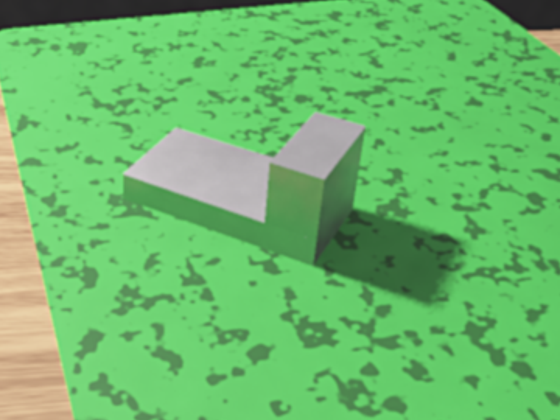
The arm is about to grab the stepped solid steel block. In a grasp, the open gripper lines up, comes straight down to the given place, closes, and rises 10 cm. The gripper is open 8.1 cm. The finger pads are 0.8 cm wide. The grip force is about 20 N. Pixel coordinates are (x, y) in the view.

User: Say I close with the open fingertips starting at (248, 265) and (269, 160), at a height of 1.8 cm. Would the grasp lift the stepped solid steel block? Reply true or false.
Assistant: false
